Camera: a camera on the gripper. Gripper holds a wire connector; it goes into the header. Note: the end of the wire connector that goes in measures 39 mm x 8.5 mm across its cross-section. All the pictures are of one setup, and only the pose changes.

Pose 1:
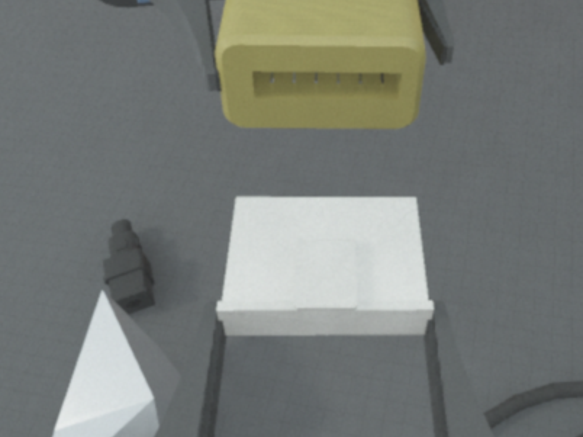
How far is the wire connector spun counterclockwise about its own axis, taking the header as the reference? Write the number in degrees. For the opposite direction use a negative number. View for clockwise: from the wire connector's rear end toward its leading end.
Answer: 0
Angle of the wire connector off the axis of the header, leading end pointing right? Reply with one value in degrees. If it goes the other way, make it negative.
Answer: 0
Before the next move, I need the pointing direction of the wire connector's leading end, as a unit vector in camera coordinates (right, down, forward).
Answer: [-0.03, -0.70, 0.71]

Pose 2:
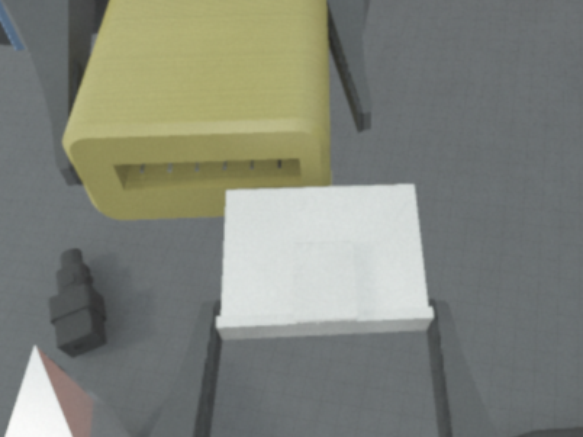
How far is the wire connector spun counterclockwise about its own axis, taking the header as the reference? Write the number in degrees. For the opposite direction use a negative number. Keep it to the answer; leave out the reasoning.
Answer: -3
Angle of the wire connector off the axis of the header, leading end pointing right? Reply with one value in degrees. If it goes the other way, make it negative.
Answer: -3
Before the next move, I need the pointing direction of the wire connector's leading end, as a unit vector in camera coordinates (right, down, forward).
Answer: [-0.06, -0.87, 0.50]

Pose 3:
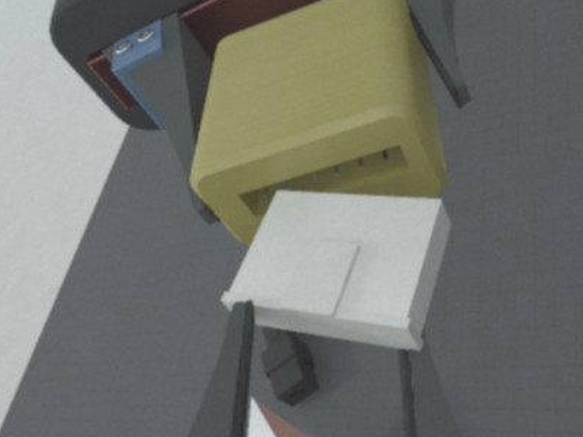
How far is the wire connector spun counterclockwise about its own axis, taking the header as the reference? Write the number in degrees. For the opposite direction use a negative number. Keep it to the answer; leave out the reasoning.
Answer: -3
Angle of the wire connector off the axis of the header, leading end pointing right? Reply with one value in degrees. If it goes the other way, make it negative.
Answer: 19
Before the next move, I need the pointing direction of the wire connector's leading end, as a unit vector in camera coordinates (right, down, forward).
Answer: [0.31, -0.75, 0.58]

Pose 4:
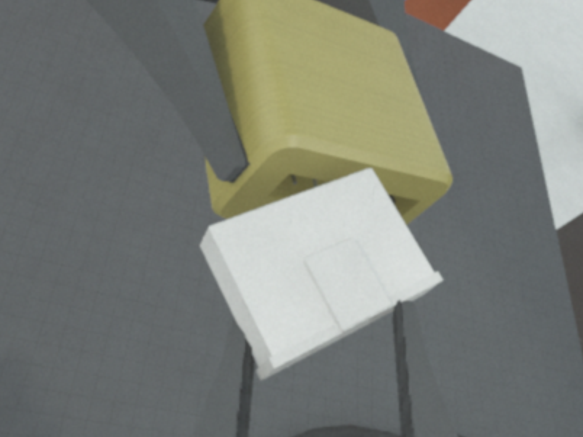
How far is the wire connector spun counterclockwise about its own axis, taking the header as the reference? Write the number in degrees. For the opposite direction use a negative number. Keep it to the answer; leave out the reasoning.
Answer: 18
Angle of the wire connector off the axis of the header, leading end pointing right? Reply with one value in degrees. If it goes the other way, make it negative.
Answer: -14
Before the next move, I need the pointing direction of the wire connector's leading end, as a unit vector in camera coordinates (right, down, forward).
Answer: [-0.49, -0.82, 0.30]

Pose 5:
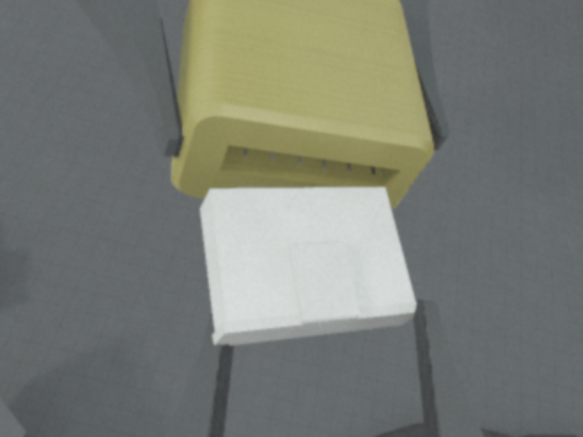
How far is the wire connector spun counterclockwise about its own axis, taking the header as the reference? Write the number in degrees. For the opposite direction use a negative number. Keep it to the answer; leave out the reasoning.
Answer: -1
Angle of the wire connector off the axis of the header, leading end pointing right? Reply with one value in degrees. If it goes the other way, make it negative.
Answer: -7
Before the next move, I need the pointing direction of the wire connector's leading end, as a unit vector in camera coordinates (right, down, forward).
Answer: [-0.22, -0.86, 0.46]

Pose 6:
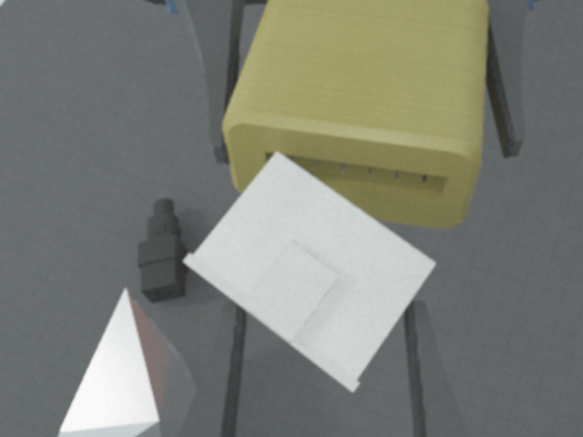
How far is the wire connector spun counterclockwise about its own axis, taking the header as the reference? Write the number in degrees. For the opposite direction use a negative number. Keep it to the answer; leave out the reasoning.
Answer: -7
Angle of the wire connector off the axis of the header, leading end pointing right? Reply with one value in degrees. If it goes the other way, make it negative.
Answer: 25
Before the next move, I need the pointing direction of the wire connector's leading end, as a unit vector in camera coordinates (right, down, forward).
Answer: [0.59, -0.77, 0.27]
